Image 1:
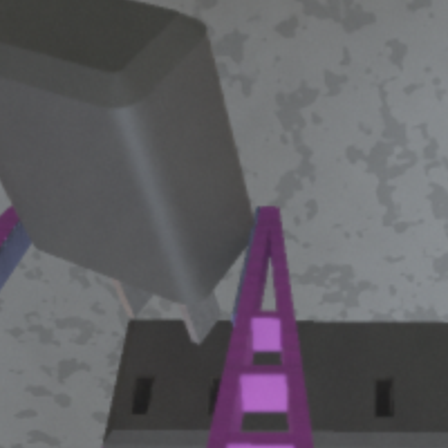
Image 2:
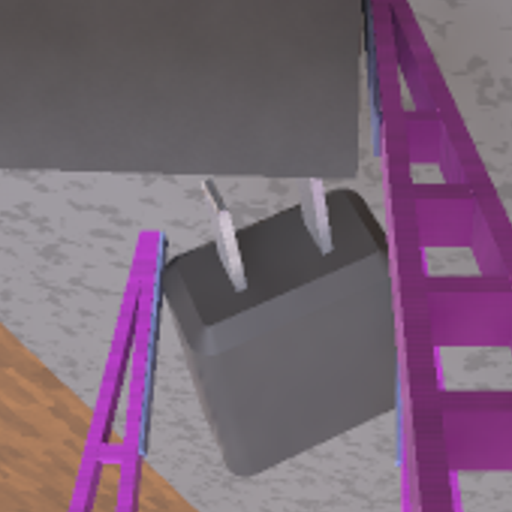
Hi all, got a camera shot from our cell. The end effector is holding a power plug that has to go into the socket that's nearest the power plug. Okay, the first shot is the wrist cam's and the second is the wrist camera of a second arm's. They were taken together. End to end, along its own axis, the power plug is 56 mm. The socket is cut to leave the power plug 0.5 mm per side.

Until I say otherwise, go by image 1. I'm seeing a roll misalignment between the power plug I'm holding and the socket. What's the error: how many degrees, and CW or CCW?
27° CW

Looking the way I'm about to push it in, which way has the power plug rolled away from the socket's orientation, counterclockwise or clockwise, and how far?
Clockwise, 27°.

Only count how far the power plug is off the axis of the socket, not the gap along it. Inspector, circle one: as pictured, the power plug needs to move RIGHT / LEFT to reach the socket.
Left

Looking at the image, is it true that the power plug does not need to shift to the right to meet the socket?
Yes

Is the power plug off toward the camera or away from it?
away

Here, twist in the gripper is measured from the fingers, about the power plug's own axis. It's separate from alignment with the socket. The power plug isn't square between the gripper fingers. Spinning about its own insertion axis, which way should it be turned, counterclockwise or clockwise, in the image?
counterclockwise

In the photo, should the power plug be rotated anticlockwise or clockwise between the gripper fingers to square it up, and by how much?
It should be rotated 27° anticlockwise between the fingers.

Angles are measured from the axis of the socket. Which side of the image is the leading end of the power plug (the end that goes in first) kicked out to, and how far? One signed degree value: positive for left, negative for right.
-5°

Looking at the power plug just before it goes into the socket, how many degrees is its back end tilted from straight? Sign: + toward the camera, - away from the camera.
-2°

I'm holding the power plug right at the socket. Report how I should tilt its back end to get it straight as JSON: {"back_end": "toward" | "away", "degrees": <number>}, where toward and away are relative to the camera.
{"back_end": "toward", "degrees": 2}
